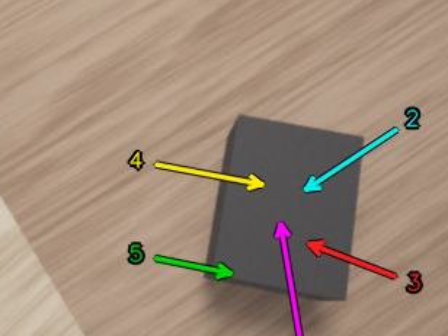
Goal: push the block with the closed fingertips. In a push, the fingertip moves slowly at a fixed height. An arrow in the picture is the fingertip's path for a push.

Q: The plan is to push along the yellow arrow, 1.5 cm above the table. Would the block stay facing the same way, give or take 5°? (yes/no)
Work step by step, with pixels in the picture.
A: The push goes from [156, 164] to [261, 184].
In the picture, it goes mostly right.
The center of mass is at [280, 210].
The push's line passes above the center of mass.
Pushing right, above the center of mass, turns it clockwise.
Answer: no
